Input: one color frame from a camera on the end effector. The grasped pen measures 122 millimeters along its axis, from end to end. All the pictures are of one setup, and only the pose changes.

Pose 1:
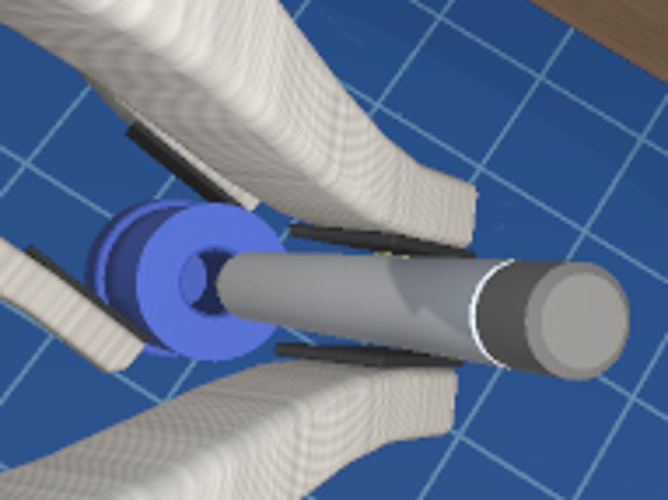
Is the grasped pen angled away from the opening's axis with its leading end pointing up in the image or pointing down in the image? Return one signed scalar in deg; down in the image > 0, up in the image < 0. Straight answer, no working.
0

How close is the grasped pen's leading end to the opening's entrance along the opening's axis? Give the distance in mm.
Hard to tell when looking along the axis: roughly 0 to 17 mm. A side view would help.

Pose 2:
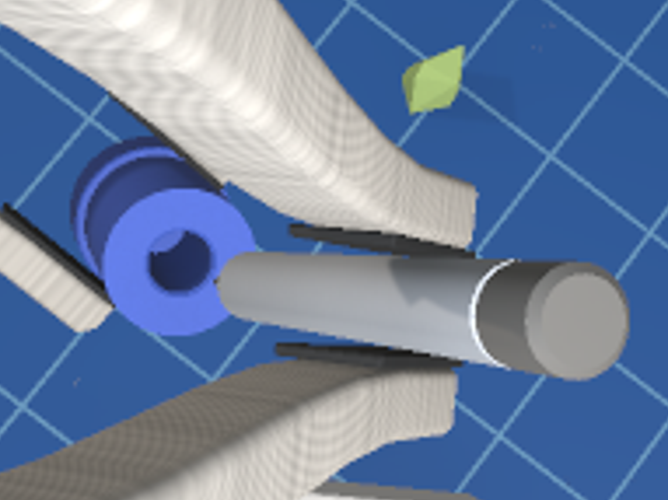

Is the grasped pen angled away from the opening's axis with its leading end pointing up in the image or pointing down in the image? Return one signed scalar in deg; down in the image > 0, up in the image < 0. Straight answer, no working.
14
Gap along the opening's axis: 11 mm

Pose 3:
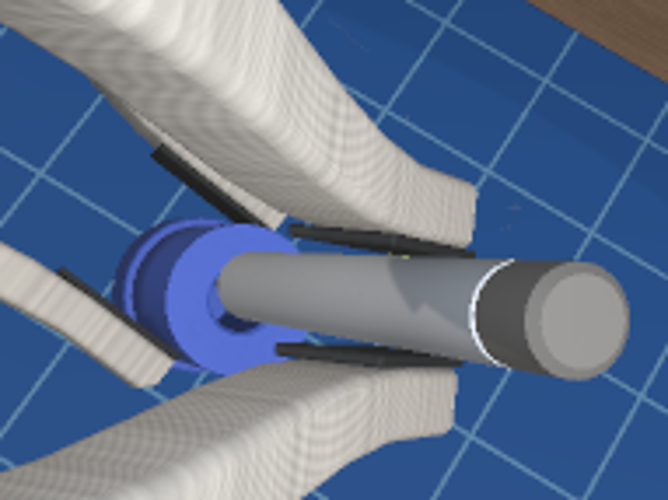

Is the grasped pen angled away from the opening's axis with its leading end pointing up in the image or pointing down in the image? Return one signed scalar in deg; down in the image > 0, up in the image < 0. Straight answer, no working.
0
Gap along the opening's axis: 7 mm

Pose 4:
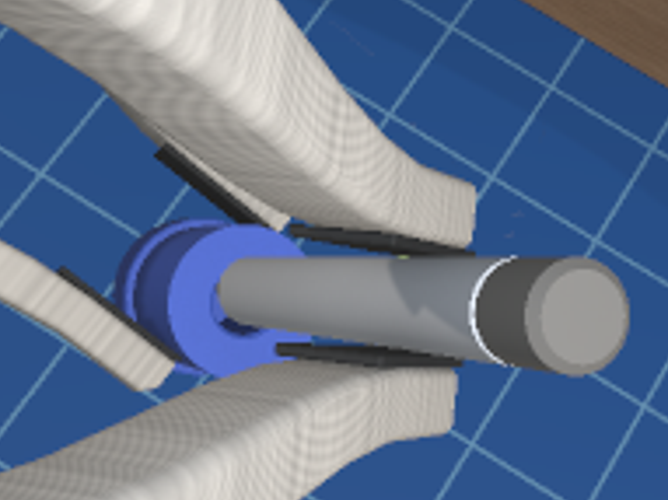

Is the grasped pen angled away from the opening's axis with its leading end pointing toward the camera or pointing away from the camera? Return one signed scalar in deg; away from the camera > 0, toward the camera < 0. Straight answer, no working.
0
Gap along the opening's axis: 2 mm

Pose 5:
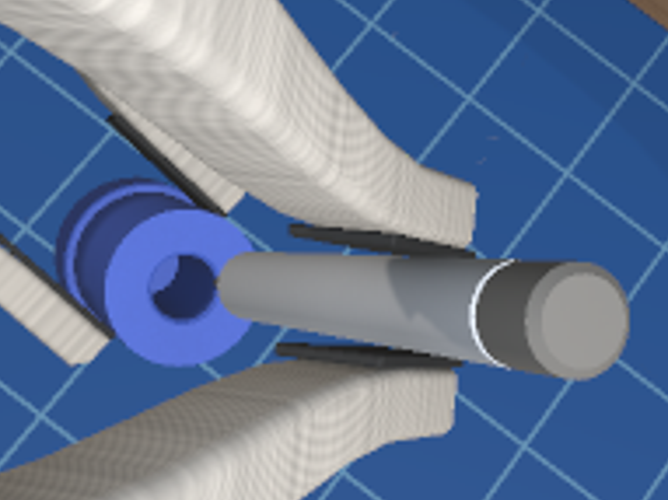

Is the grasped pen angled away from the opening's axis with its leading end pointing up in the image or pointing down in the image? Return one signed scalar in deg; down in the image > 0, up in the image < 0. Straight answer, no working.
7
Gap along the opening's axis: 1 mm

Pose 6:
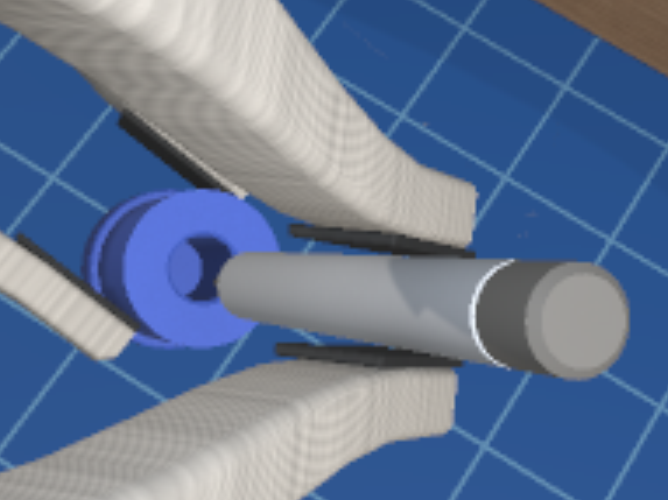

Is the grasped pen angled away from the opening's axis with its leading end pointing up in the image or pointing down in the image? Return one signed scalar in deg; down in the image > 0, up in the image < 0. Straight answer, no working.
-1

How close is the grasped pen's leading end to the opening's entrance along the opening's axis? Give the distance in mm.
Hard to tell when looking along the axis: roughly 0 to 17 mm. A side view would help.
